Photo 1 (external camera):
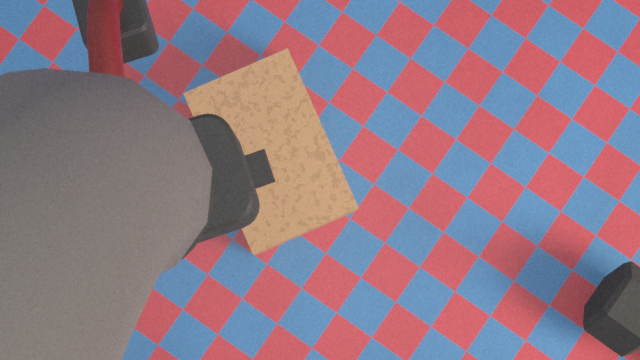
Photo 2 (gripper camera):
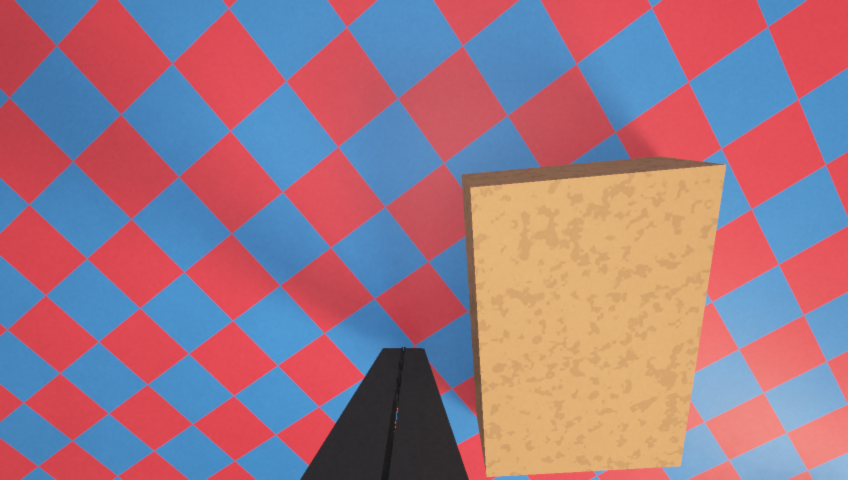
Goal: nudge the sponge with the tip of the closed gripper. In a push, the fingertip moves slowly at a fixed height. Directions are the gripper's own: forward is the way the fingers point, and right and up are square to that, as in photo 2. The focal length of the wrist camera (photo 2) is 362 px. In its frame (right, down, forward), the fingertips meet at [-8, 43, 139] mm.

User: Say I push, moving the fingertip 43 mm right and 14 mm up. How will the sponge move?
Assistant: It slides along with almost no turn.
